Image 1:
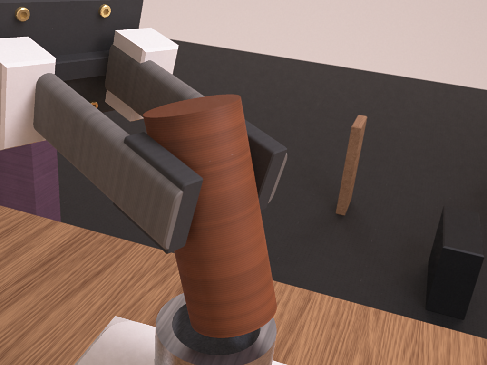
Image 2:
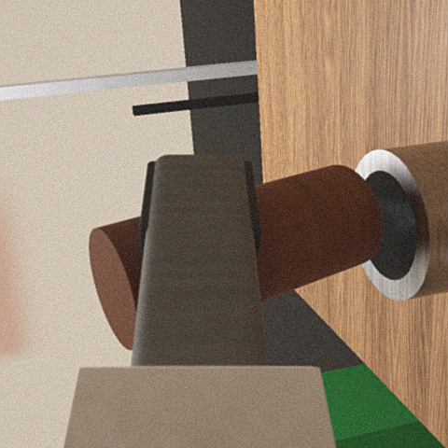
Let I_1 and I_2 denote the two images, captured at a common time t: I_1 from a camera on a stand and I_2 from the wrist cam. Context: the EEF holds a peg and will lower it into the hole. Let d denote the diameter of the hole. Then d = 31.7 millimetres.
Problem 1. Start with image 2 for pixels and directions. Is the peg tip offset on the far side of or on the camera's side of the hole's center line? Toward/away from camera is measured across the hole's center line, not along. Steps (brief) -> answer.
Image 2: tip at x=343, y=215, hole at x=384, y=225
Image 1: tip at x=233, y=312, hole at x=216, y=324
Let g be the gap along the axis, d the offset away from image 2's camera, and s the offset downward in image 2
s ≈ -4.8 mm
In image 2 it looks 10.8 mm out along the axis: 0.88 g + 0.47 d + 0.01 s = 10.8
In image 1 it looks 5.5 mm across the axis (right is positive): 1.0 d - 0.03 s = 5.5
Solving: g = 9.5 mm, d = 5.4 mm
Answer: far side

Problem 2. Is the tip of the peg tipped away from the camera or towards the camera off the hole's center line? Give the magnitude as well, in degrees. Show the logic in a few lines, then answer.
If it were straight, the peg would be seen about 65° from end-on
It's seen about 51° from end-on
Its rear end leans 65 - 51 = 14° towards the camera, so its tip points away from the camera
Answer: away, 14°

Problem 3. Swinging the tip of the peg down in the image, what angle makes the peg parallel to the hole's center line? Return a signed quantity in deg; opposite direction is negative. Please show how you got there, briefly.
Tip at x=343, y=215
50 mm back along its center line: x=194, y=262
If it were straight, that would be at x=175, y=240
The difference has a component of 24.2 px down in the image
At about 3.77 px/mm, that's 24.2 / 3.77 = 6.4 mm
Its rear end leans asin(6.4 / 50) = 7° that way, so its tip points up in the image
Answer: 7
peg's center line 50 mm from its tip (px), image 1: x=205, y=174
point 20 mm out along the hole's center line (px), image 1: x=220, y=277
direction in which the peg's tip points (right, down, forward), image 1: [0.17, 0.94, 0.29]
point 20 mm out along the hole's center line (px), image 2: x=319, y=235
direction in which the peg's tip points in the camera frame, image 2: [0.87, -0.25, 0.43]
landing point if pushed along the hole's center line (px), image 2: x=372, y=210
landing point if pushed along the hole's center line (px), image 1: x=231, y=333
